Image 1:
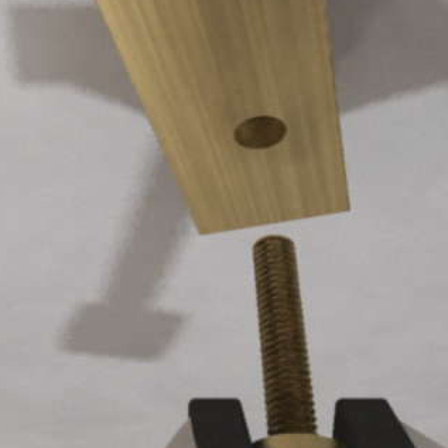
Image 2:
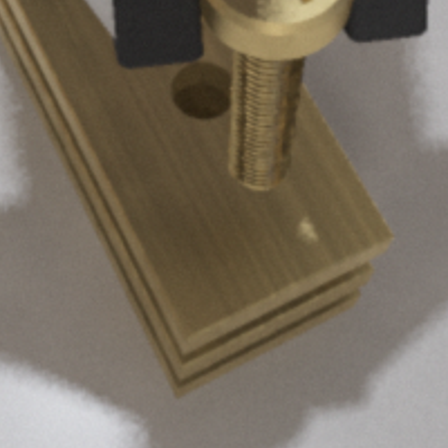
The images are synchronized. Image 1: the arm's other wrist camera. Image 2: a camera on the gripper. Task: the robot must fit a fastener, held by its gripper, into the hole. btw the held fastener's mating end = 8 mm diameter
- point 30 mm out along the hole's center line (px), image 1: (281, 285)
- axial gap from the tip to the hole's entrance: 12.7 mm
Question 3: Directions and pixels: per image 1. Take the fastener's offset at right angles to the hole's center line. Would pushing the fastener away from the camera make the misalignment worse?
Yes
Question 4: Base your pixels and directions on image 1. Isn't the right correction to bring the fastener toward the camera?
Yes
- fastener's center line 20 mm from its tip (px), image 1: (283, 344)
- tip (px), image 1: (273, 245)
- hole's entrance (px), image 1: (260, 133)
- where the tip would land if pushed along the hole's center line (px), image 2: (249, 200)
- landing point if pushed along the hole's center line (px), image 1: (265, 189)
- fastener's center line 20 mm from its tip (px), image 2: (266, 84)
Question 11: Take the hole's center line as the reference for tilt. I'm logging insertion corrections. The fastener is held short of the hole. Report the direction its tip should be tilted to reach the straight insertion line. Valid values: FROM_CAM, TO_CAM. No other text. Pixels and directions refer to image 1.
TO_CAM
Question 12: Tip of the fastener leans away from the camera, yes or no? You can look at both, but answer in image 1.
Yes
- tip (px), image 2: (258, 163)
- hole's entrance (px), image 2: (203, 90)
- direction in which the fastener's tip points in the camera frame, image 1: [0.05, -0.78, 0.63]
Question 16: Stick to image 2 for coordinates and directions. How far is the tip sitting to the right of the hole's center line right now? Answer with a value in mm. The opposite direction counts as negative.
8.9
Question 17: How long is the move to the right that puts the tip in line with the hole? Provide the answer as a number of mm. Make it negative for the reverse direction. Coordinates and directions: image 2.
-8.9
